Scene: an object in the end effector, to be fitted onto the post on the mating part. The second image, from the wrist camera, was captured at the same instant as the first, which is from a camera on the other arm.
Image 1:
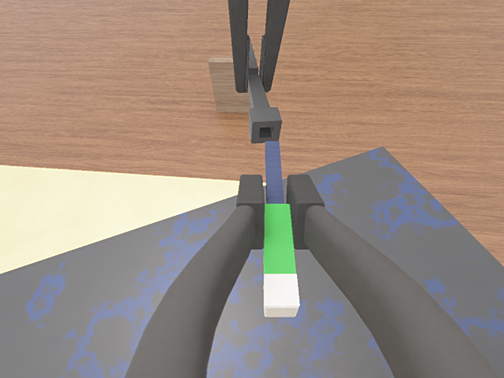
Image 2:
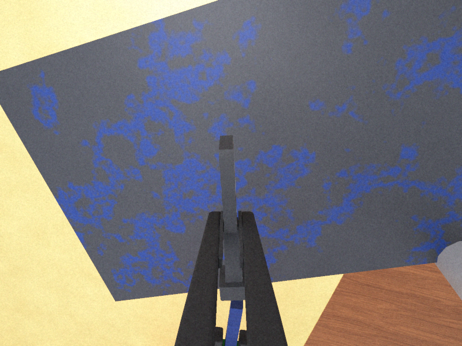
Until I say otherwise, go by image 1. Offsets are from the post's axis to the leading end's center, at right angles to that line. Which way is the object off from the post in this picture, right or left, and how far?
Left, 2.6 mm

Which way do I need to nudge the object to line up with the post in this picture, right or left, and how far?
Right, 2.6 mm

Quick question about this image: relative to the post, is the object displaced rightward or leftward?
It's displaced leftward.

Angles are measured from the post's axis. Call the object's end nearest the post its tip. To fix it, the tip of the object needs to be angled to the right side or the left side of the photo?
It needs to be angled to the left side.

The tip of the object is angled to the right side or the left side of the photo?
It is angled to the right side.

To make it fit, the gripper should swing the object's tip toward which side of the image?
Left

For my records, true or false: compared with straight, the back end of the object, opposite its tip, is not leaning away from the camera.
True
